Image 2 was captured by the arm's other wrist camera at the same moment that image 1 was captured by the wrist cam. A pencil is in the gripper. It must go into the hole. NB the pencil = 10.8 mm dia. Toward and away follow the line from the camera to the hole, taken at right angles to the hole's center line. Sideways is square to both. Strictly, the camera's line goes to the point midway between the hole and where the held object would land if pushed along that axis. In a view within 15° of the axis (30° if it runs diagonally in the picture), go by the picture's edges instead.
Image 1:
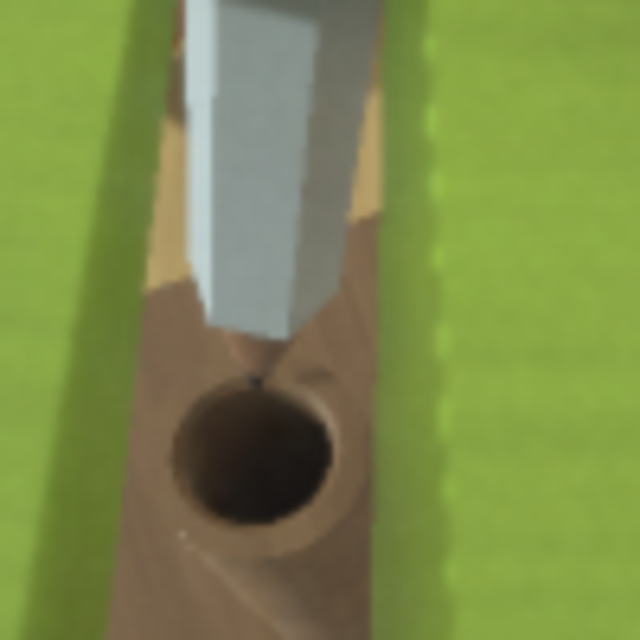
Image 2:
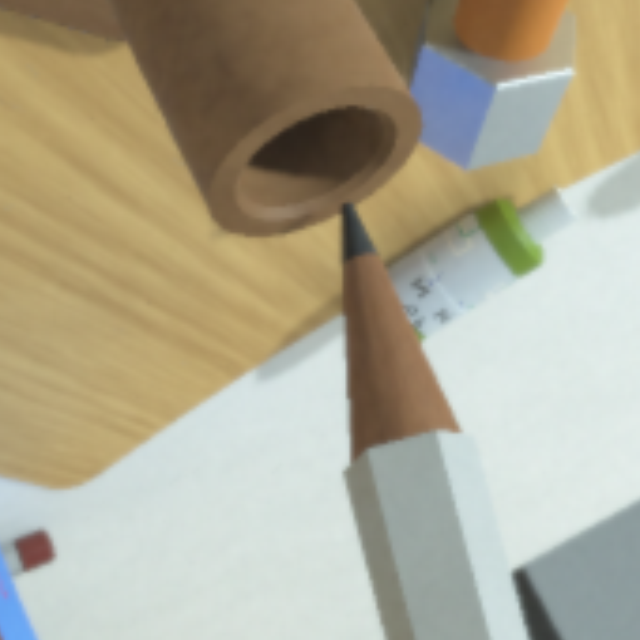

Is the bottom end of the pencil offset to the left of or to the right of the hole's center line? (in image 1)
Right
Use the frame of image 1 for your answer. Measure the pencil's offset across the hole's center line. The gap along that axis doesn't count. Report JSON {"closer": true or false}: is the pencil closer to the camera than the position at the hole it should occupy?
{"closer": false}
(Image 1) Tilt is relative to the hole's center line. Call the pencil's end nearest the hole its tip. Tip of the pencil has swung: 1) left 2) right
1
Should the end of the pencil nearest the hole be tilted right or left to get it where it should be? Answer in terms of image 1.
right
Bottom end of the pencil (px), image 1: (256, 381)
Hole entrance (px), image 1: (255, 453)
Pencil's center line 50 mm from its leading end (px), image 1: (275, 99)
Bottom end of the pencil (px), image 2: (347, 205)
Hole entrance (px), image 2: (316, 164)
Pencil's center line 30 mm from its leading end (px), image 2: (430, 538)
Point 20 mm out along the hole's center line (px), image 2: (423, 361)
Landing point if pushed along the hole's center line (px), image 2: (340, 192)
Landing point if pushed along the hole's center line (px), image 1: (259, 386)
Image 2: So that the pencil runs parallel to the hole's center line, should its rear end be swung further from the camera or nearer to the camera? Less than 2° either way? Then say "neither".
Nearer
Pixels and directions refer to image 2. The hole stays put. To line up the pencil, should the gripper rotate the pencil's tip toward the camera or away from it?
Rotate the tip 3° away from the camera.
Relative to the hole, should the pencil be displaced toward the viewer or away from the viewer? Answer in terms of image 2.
Toward the viewer
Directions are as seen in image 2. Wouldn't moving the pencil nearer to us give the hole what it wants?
Yes
